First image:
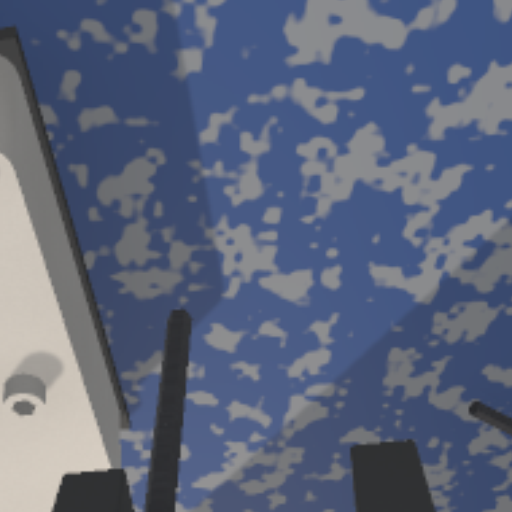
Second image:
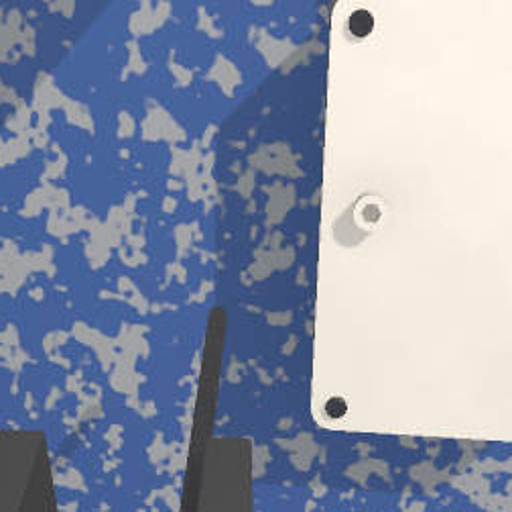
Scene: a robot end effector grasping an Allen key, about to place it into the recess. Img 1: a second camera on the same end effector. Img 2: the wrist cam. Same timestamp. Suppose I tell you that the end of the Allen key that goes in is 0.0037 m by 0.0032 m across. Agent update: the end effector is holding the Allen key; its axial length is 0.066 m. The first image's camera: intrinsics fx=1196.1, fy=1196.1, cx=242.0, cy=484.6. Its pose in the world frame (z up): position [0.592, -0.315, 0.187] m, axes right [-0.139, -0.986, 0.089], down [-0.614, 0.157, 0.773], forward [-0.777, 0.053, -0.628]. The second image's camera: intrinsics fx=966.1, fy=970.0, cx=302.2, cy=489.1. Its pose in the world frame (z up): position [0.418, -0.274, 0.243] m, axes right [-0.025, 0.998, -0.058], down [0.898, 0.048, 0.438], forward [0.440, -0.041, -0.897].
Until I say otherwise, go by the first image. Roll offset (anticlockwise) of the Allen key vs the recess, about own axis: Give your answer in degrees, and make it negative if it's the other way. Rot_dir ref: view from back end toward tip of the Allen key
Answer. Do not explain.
-0.3
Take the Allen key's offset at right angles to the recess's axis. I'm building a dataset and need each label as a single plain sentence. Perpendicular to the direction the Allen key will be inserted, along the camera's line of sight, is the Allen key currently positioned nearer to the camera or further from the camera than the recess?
It is positioned nearer to the camera.
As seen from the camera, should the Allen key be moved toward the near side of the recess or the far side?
far
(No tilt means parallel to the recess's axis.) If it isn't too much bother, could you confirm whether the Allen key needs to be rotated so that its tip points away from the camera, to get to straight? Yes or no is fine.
No
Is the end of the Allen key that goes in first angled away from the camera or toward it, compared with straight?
away
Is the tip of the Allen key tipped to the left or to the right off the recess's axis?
Right
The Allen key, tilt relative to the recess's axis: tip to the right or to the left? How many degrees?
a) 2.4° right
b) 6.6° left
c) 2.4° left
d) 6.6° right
d
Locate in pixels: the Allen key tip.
[179, 318]
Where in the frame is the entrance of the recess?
[23, 408]
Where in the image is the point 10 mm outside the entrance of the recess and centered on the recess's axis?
[22, 454]
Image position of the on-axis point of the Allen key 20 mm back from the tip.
[172, 390]
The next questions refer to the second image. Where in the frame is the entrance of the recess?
[371, 213]
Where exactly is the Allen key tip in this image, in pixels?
[218, 313]
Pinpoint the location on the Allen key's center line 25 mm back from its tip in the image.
[208, 387]
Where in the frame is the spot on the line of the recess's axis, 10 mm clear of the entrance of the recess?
[371, 223]
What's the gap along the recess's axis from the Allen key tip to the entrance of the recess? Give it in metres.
0.0058 m
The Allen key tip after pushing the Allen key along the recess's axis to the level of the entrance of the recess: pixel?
[221, 305]
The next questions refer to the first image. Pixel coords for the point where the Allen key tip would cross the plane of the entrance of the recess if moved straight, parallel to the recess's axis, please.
[177, 291]
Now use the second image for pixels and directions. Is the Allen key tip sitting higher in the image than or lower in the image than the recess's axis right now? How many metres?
Lower, 0.0185 m
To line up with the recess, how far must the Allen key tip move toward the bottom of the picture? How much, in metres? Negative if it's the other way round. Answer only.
-0.0185
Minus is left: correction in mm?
29.7 mm
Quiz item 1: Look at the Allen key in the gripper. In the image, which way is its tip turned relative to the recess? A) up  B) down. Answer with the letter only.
A
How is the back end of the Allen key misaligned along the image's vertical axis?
Tilted down
